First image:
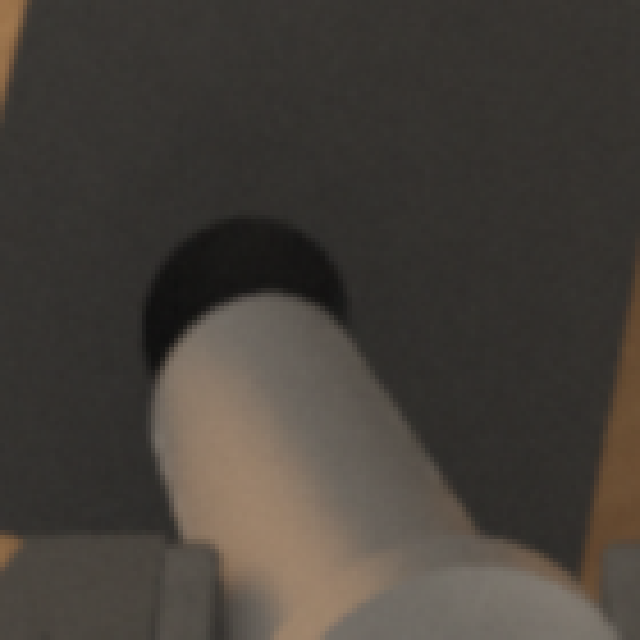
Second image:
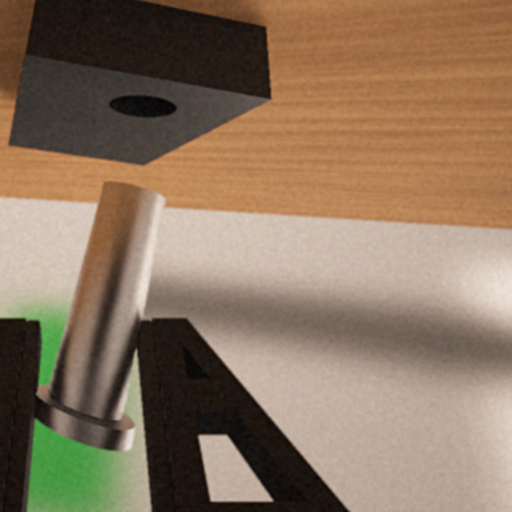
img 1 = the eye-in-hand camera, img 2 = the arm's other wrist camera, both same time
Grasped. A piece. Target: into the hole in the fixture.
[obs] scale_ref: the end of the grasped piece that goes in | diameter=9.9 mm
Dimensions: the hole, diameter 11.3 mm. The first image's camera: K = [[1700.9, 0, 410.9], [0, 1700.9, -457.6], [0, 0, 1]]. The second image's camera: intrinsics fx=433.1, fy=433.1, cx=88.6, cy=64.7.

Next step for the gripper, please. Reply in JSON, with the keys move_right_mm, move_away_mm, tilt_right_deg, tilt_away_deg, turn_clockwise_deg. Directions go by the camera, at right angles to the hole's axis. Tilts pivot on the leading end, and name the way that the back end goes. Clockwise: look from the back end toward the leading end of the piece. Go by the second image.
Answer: {"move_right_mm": 0.6, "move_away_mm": -0.5, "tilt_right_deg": 10, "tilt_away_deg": 3, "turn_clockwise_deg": 0}
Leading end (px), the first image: (260, 406)
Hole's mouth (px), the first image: (246, 325)
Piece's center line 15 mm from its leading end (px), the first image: (335, 563)
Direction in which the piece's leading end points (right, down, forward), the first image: [-0.28, 0.09, 0.96]
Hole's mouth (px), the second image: (142, 107)
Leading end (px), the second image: (134, 192)
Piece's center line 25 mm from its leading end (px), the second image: (89, 380)
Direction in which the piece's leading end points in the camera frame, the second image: [0.28, -0.86, 0.43]
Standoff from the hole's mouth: 14 mm
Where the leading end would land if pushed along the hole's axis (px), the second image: (138, 107)
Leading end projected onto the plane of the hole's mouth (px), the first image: (256, 313)

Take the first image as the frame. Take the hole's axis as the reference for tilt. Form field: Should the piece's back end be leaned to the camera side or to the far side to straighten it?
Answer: The back end should be leaned 3° to the camera side.

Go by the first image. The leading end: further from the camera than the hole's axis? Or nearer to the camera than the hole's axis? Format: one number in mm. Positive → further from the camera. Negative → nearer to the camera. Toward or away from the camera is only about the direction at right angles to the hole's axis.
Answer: -1
